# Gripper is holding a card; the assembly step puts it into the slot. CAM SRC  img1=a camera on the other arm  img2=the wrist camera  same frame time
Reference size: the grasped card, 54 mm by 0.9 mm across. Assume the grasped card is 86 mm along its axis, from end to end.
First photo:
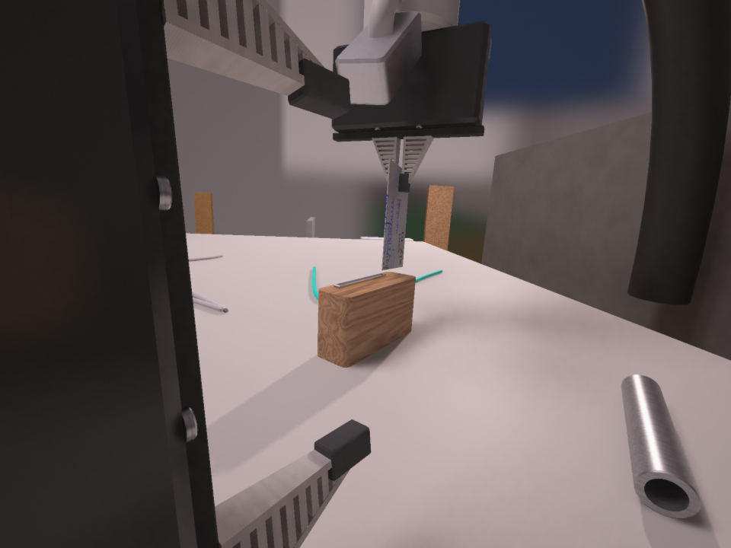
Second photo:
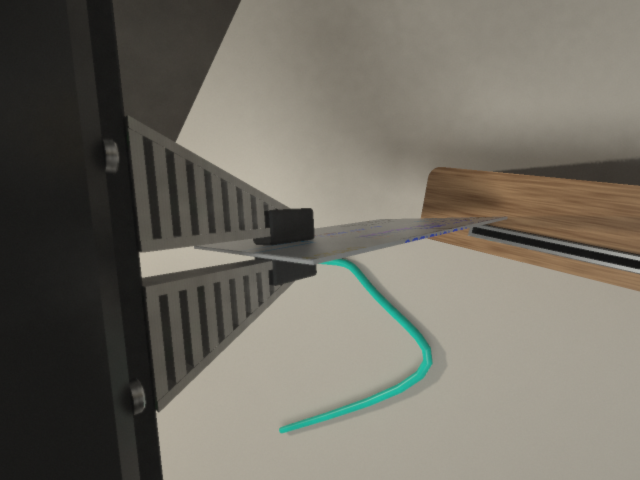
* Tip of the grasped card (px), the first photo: [393, 268]
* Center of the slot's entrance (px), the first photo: [362, 278]
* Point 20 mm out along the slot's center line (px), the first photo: [363, 253]
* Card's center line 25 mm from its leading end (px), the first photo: [395, 239]
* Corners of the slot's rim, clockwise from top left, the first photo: [336, 284], [381, 273], [383, 274], [339, 285]
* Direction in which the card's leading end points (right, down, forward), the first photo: [-0.06, 0.99, 0.11]
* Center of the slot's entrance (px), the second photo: [560, 248]
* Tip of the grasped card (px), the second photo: [434, 219]
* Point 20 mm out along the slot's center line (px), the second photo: [549, 257]
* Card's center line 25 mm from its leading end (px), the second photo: [396, 225]
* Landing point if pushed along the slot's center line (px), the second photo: [437, 218]
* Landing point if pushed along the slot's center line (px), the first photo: [392, 271]
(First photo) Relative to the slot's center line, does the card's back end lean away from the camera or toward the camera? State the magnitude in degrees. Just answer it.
6.1° away
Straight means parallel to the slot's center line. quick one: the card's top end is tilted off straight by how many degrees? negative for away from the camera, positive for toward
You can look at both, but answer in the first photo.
-6.1°
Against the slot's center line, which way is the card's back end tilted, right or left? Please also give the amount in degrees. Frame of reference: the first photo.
0.5° right
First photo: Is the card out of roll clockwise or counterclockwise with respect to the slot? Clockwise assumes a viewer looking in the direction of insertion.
Counterclockwise
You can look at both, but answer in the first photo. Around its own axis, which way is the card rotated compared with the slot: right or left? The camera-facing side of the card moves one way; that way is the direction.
Right
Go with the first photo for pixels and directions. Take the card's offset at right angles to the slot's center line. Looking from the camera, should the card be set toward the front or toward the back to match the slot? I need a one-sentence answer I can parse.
It should be set toward the front.
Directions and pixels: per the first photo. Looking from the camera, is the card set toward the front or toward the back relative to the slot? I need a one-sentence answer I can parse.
It is set toward the back.
